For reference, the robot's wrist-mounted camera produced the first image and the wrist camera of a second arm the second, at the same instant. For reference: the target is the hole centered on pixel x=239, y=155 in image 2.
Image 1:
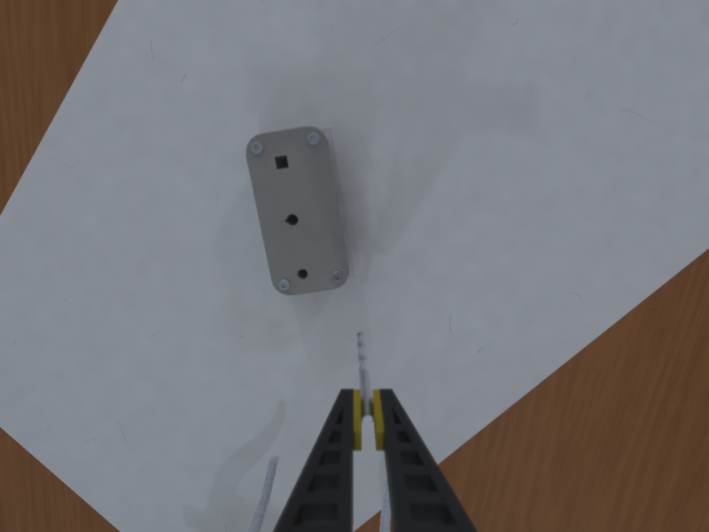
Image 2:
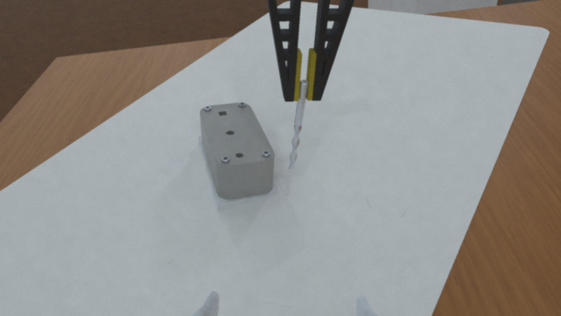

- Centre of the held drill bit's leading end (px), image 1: (360, 333)
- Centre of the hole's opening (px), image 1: (302, 274)
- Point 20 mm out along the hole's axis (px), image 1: (295, 285)
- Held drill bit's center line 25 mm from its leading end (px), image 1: (363, 367)
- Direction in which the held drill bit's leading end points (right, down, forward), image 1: [-0.02, -0.32, 0.95]
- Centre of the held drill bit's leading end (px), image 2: (291, 168)
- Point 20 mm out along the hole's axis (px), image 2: (239, 124)
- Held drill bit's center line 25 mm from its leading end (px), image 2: (297, 130)
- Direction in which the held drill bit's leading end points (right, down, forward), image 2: [-0.09, 0.73, 0.68]
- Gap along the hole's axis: 0.007 m
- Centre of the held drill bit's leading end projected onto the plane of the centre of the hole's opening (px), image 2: (290, 179)
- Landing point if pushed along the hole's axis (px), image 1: (360, 327)

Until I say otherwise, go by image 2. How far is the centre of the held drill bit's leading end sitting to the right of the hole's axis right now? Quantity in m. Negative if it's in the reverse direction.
0.028

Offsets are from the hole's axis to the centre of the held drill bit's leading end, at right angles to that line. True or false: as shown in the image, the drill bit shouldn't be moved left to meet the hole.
False

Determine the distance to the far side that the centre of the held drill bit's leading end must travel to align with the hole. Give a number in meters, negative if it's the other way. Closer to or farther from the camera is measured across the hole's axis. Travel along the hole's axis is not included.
0.021

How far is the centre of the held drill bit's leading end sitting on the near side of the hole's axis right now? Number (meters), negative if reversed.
0.021

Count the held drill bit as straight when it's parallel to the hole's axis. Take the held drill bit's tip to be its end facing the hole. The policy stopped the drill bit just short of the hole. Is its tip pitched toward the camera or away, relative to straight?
Its tip is pitched away from the camera.

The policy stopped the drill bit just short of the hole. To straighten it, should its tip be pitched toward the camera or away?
Its tip should be pitched toward the camera.

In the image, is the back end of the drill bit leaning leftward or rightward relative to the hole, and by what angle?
Rightward, 2°

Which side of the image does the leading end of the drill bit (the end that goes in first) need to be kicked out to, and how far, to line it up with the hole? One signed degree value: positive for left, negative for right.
-2°

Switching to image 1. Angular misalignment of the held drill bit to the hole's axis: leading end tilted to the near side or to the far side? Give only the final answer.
Near side
